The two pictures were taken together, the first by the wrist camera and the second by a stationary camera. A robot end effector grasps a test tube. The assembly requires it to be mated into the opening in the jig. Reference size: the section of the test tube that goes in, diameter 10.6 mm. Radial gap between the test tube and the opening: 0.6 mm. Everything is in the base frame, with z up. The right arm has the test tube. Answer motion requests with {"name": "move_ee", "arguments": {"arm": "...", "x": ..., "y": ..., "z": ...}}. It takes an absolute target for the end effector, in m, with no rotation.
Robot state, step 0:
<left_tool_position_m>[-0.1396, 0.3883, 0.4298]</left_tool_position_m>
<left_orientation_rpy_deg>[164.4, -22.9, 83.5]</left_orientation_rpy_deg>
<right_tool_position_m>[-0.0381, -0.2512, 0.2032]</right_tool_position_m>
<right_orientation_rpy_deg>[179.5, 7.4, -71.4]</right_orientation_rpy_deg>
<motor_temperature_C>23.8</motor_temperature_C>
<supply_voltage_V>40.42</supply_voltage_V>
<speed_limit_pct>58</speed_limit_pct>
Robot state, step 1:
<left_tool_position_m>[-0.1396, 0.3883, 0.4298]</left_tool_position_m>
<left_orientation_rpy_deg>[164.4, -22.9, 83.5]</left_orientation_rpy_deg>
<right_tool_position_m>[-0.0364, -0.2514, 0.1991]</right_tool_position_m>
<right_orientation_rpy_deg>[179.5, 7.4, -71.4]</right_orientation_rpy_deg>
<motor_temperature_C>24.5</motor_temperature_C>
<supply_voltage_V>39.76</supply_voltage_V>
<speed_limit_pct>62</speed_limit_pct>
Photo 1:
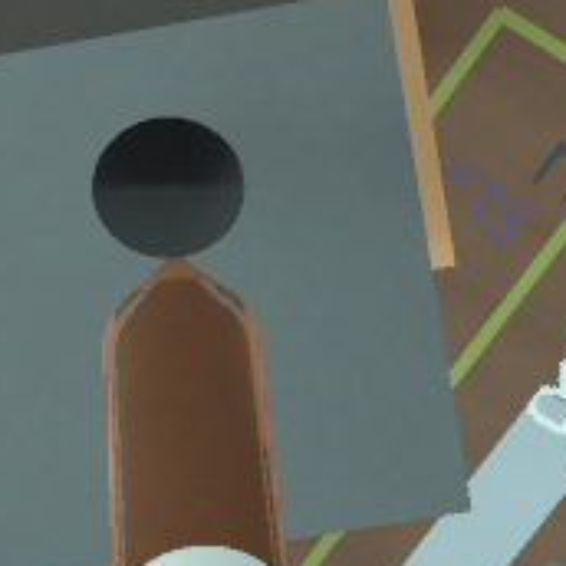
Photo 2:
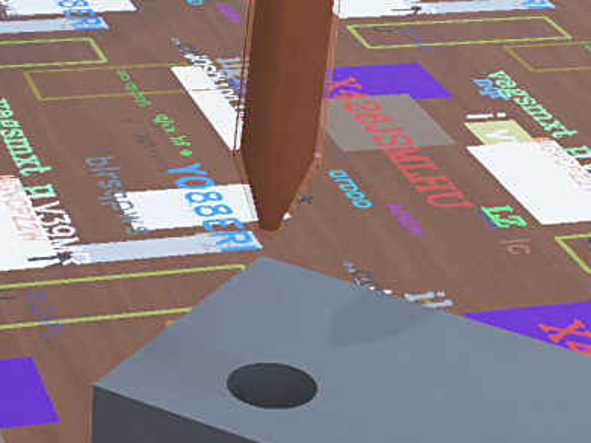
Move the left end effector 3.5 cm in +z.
{"name": "move_ee", "arguments": {"arm": "left", "x": -0.1396, "y": 0.3883, "z": 0.4648}}
